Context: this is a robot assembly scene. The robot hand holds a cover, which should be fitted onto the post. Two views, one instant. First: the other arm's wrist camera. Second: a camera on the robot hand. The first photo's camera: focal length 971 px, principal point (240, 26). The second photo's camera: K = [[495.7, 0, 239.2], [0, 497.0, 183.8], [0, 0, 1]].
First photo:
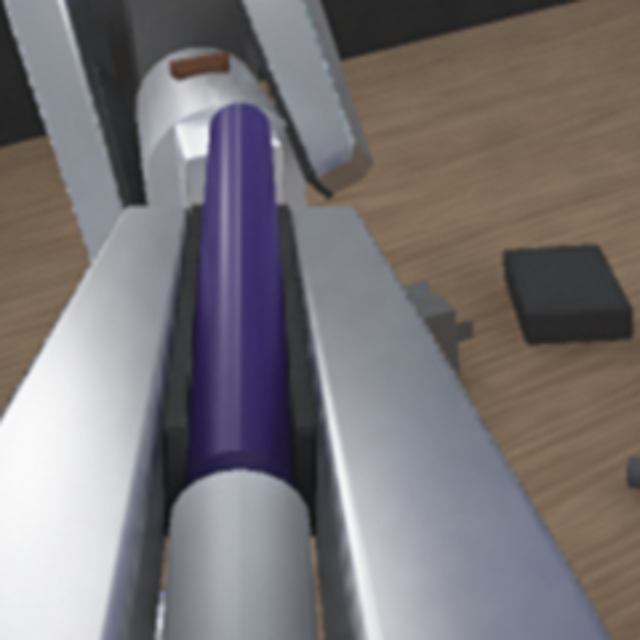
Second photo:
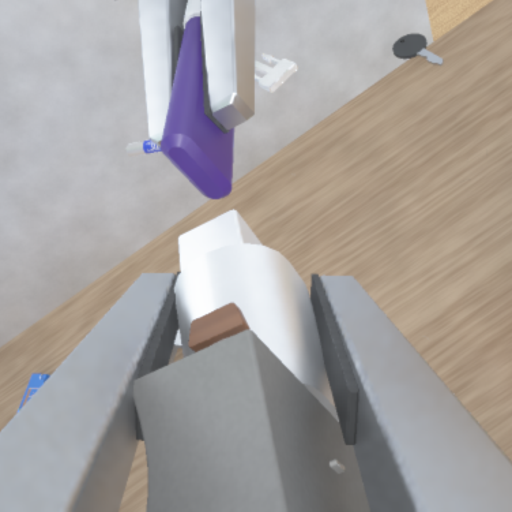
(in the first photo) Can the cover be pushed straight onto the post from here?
Not yet. Swing the cover's back end 11° to the right, pivoting on its leading end. Roll it 5° anticlockwise, as seen from its back end. Move the cover 16.0 mm nearer to the camera. Then push it straight on.
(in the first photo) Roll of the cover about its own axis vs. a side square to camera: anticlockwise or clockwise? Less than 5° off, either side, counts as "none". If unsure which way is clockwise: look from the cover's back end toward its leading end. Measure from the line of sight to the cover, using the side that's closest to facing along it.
anticlockwise
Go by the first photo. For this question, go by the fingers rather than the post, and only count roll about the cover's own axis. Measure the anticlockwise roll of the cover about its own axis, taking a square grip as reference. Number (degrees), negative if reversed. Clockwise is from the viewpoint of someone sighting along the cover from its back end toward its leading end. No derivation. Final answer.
+28
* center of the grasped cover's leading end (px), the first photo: (241, 235)
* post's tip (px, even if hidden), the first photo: (240, 173)
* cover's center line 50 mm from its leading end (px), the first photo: (186, 83)
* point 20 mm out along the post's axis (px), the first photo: (240, 98)
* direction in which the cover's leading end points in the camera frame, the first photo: [0.20, 0.35, -0.92]
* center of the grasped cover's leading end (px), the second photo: (236, 260)
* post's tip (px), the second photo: (196, 174)
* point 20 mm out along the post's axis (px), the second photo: (187, 252)
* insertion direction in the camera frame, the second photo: [0.02, -0.70, 0.72]
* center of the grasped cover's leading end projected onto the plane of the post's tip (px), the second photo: (237, 219)
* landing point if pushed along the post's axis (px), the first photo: (241, 287)
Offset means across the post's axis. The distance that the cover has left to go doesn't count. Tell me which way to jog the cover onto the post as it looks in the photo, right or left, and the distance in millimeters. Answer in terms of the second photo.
Left, 9.5 millimeters
